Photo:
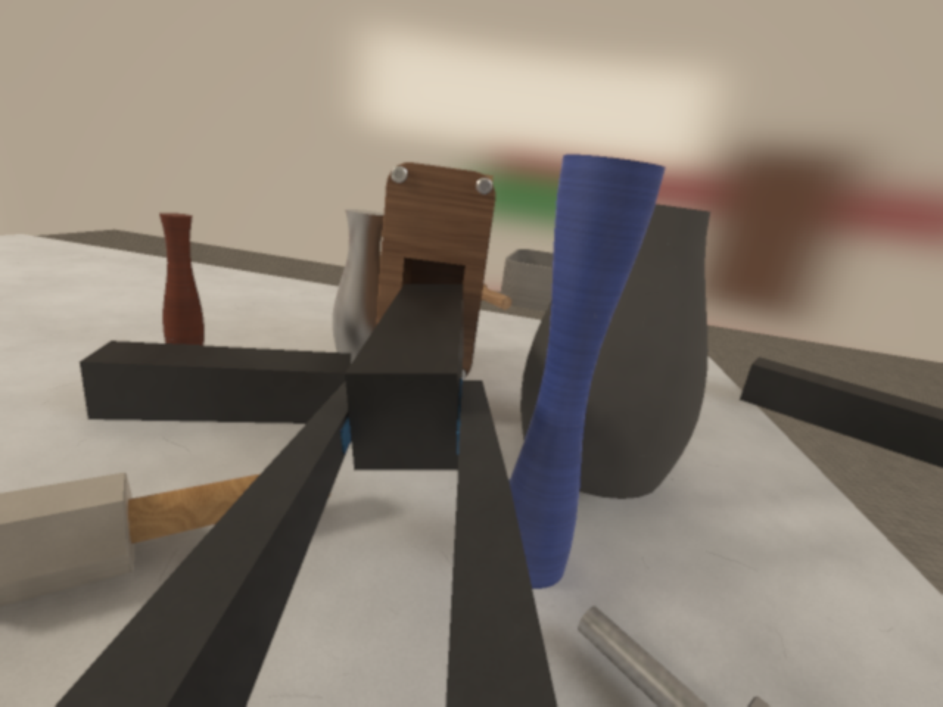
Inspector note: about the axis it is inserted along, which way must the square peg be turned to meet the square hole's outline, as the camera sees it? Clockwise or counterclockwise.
clockwise
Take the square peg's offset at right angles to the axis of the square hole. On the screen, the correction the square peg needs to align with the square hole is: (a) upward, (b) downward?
(a) upward
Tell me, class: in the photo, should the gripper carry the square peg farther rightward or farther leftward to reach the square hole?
It should carry it farther leftward.
